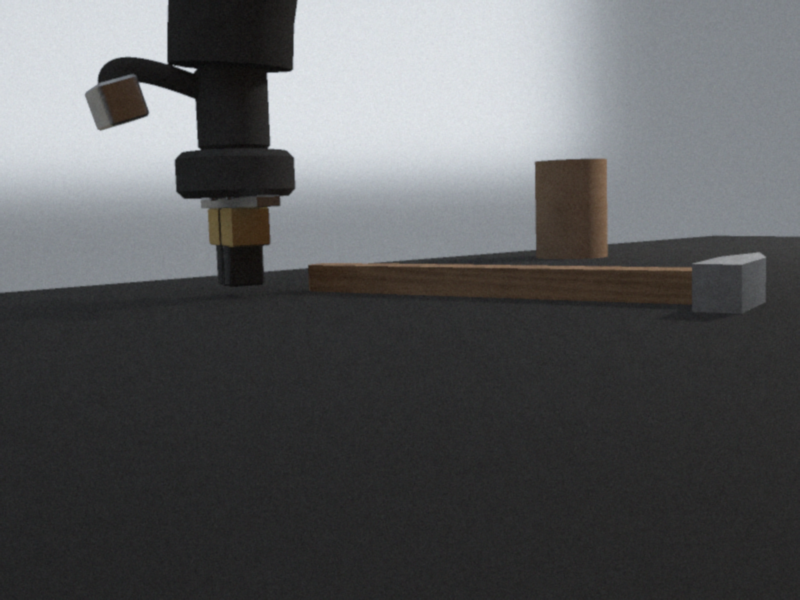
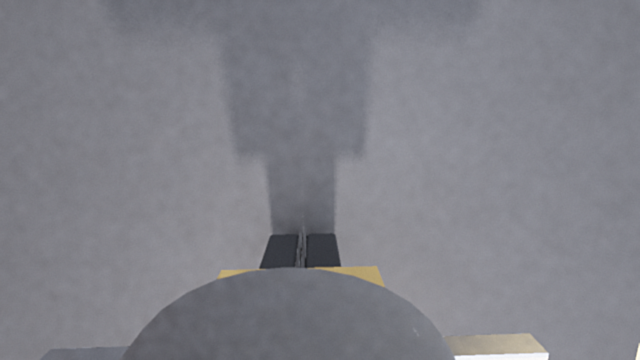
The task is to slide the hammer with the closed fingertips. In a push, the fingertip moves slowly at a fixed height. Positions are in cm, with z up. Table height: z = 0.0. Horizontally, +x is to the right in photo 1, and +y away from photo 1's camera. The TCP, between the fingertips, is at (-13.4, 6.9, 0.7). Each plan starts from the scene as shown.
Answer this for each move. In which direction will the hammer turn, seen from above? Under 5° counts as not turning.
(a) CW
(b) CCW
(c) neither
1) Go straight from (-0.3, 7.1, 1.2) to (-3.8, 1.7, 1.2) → b
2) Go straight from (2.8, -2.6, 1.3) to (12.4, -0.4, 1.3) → a
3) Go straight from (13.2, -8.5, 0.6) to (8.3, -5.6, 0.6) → a
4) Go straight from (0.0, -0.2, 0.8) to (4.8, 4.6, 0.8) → a
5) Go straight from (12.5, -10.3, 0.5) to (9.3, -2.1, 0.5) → a
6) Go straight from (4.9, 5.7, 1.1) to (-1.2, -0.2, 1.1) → b
